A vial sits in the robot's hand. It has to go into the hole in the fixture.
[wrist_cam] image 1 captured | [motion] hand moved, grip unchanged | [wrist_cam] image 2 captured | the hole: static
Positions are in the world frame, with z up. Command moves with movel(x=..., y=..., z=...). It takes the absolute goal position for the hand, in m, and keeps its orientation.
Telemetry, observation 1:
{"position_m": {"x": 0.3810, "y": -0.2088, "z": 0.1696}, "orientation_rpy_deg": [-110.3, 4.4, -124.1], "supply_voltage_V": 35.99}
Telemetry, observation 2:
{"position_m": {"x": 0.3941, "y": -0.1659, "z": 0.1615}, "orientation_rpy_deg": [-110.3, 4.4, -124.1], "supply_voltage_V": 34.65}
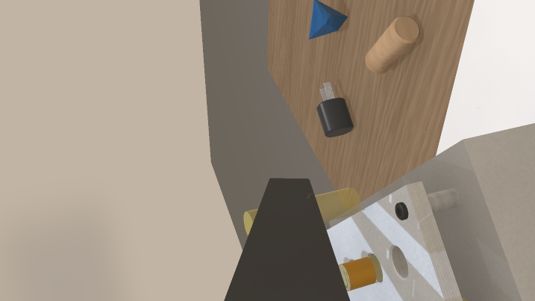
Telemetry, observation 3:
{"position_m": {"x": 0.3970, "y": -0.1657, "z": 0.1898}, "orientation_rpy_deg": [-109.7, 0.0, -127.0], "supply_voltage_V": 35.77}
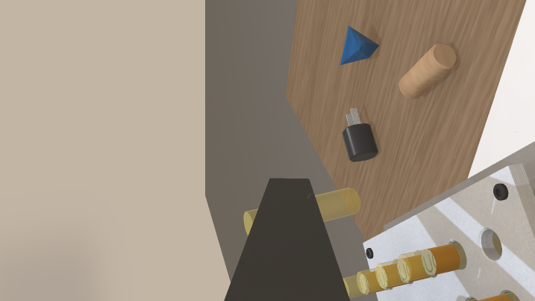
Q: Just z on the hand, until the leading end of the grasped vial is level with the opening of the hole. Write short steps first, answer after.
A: Now at {"x": 0.3970, "y": -0.1657, "z": 0.1898}
Move by {"x": 0.0000, "y": 0.0000, "z": -0.0306}
x: 0.3970 + 0.0000 = 0.3970
y: -0.1657 + 0.0000 = -0.1657
z: 0.1898 - 0.0306 = 0.1592
Answer: movel(x=0.3970, y=-0.1657, z=0.1592)
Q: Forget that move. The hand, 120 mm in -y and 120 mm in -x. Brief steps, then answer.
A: Now at {"x": 0.3970, "y": -0.1657, "z": 0.1898}
Move by {"x": -0.1200, "y": -0.1200, "z": 0.0000}
x: 0.3970 - 0.1200 = 0.2770
y: -0.1657 - 0.1200 = -0.2857
z: 0.1898 + 0.0000 = 0.1898
Answer: movel(x=0.2770, y=-0.2857, z=0.1898)
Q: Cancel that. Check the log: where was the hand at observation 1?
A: {"x": 0.3810, "y": -0.2088, "z": 0.1696}
